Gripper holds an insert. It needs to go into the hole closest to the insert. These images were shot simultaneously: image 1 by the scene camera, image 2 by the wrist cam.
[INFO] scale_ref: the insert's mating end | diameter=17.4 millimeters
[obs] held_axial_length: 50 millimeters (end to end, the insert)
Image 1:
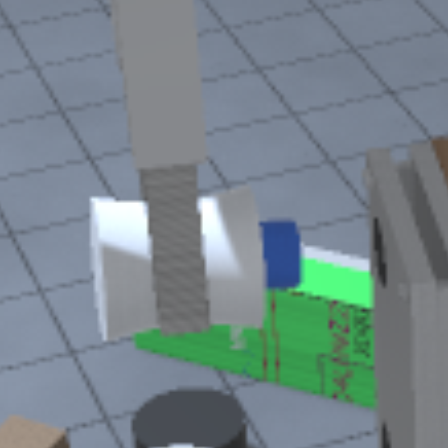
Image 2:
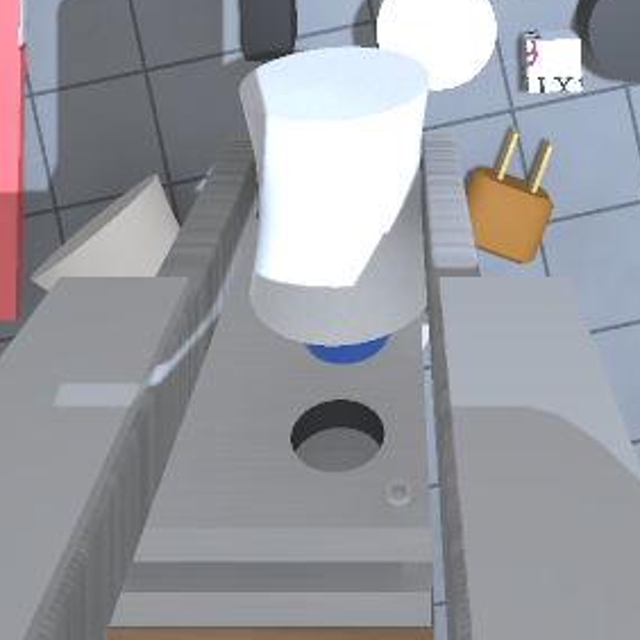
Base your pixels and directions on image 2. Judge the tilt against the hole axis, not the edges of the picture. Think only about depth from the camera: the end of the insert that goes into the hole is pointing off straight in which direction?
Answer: Away from the camera
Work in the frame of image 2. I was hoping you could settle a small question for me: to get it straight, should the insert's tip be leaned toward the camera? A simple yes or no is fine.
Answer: Yes
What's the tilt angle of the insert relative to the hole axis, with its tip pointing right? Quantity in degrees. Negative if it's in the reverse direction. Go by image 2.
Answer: +3
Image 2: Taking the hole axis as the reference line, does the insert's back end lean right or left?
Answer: Left
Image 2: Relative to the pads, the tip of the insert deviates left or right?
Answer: Right
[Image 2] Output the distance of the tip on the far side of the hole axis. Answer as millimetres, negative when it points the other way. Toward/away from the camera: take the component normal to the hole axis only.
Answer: -1.7
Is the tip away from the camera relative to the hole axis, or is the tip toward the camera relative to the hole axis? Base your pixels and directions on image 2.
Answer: Toward
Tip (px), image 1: (296, 253)
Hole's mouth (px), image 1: (379, 252)
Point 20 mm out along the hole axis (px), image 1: (301, 262)
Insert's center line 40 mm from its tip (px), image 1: (138, 266)
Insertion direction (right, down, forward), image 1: [0.99, -0.12, 0.11]
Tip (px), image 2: (347, 332)
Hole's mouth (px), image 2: (337, 433)
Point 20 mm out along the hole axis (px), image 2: (337, 331)
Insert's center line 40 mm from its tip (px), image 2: (337, 131)
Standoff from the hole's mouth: 20.9 mm
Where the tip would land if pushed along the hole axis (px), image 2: (347, 440)
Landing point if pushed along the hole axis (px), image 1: (378, 243)
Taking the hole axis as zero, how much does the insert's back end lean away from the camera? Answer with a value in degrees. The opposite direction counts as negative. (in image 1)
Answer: -4
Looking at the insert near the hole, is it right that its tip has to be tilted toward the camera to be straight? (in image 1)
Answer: Yes
